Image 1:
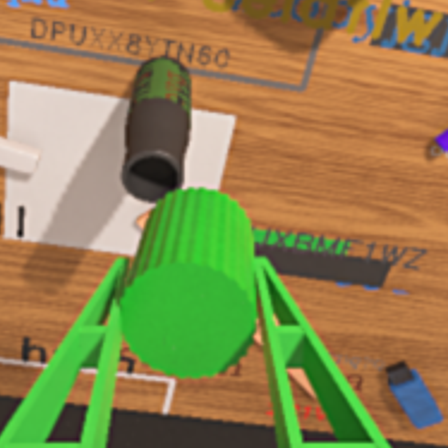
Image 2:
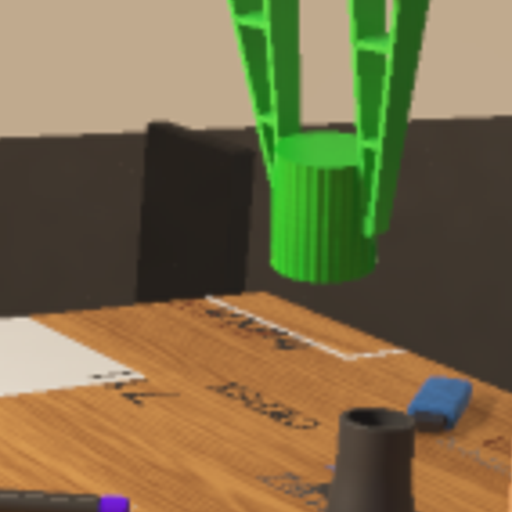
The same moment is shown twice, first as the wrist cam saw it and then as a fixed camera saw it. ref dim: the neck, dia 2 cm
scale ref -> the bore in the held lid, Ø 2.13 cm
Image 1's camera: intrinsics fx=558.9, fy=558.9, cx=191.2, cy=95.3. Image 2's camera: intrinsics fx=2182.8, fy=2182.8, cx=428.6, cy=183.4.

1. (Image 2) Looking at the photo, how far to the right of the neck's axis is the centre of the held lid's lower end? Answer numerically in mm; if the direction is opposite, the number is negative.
-17.2
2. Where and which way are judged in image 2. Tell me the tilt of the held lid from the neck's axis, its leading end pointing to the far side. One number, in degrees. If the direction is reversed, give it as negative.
+10
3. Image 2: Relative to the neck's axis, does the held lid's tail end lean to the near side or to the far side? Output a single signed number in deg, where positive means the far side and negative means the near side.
-10
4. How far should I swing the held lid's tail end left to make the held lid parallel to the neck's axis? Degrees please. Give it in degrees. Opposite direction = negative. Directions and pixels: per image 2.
-3
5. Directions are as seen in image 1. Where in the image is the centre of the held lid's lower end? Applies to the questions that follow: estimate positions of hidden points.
(198, 236)
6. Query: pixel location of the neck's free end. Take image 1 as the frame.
(152, 178)
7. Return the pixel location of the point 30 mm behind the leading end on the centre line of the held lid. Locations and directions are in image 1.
(187, 320)
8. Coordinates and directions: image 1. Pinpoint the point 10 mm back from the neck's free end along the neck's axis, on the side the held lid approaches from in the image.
(150, 197)
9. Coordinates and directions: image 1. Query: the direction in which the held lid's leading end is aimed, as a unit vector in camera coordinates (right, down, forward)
[0.08, -0.29, 0.95]
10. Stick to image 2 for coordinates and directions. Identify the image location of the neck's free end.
(378, 418)
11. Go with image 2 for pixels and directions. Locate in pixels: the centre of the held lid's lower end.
(323, 262)
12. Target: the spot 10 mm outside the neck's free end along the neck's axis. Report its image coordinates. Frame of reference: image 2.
(381, 380)
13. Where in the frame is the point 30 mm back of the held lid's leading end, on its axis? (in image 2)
(326, 151)
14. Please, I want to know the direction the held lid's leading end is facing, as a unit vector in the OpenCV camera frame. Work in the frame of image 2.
[-0.04, 0.93, 0.36]
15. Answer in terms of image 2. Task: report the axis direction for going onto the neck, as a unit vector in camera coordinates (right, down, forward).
[-0.09, 0.98, 0.19]
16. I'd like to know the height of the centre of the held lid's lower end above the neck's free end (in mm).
39.3 mm
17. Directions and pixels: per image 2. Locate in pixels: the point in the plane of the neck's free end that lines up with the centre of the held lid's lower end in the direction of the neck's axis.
(311, 411)
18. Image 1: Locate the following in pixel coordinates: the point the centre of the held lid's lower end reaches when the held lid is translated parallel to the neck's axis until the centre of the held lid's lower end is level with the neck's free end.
(196, 149)
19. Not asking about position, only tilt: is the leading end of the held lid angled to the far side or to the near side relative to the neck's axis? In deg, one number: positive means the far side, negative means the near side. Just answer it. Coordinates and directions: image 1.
+9
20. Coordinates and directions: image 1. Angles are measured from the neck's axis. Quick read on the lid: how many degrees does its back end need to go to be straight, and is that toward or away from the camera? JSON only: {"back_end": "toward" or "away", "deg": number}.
{"back_end": "away", "deg": 9}
